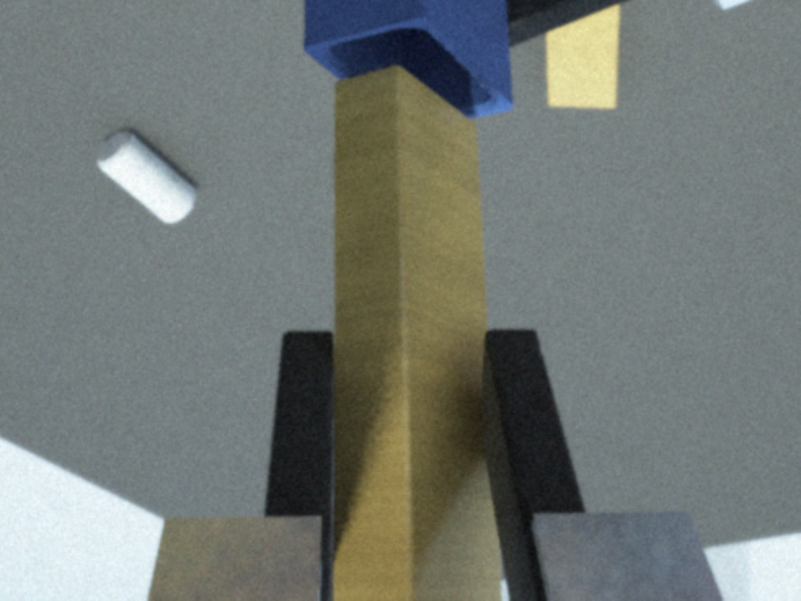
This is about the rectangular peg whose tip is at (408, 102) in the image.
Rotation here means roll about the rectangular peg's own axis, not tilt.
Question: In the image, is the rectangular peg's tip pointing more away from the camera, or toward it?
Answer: away
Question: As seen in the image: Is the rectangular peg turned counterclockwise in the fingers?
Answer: yes
